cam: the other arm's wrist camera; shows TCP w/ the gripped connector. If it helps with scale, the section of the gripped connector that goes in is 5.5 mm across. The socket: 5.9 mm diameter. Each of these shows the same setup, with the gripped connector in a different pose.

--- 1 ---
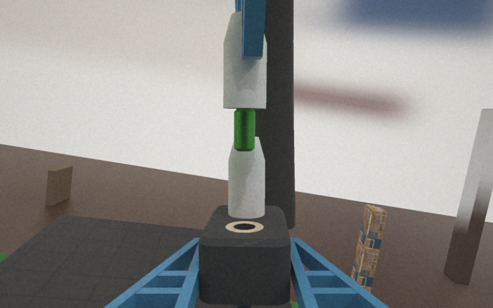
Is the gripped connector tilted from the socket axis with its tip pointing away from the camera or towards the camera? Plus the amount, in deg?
towards, 0.1 degrees
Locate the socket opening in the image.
(244, 226)

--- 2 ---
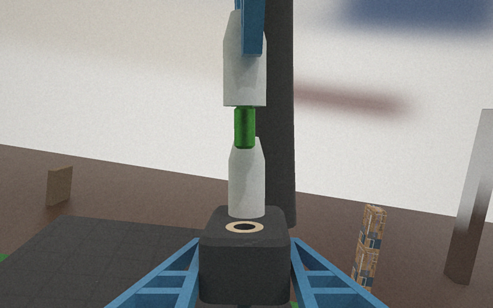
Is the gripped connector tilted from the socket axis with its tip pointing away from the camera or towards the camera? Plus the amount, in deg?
0.0 degrees
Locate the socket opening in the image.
(244, 226)

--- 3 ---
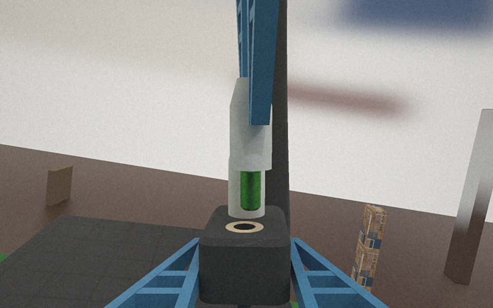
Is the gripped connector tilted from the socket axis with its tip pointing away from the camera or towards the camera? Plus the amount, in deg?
0.0 degrees
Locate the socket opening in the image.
(244, 226)

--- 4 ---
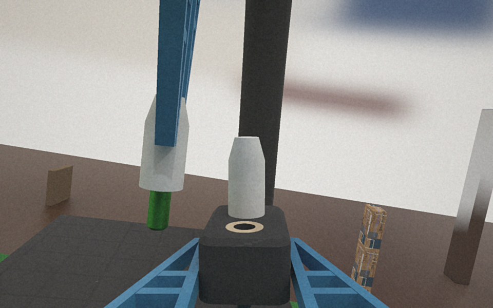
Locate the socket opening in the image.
(244, 226)

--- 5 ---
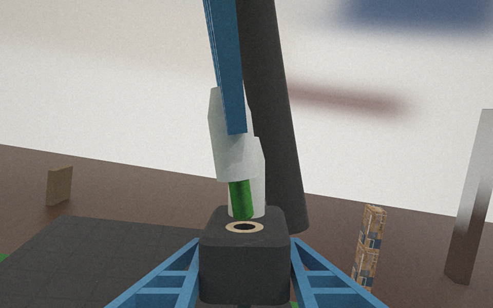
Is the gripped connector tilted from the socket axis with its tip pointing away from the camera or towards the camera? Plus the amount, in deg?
away, 0.5 degrees
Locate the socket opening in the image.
(244, 226)

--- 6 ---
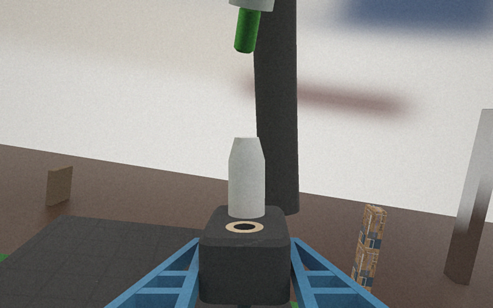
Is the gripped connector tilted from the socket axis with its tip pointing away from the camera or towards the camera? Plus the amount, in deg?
away, 22.4 degrees
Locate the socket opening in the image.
(244, 226)

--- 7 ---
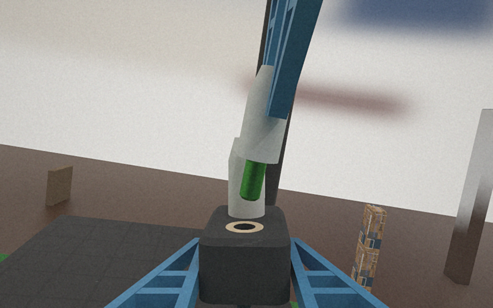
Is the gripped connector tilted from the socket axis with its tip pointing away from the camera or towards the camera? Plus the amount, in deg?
away, 2.8 degrees
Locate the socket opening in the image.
(244, 226)
